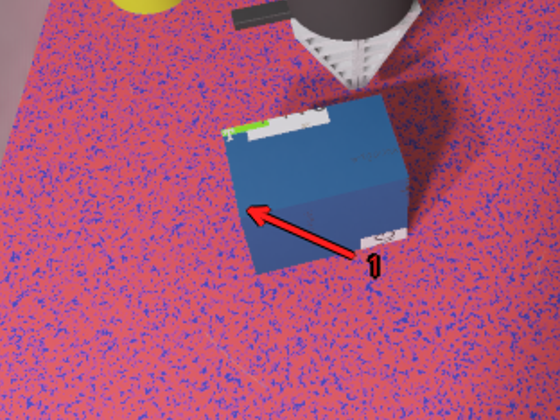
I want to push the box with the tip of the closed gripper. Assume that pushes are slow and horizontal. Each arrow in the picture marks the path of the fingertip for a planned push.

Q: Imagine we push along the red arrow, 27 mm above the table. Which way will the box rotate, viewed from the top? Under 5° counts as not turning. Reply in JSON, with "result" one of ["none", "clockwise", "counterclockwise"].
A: {"result": "clockwise"}
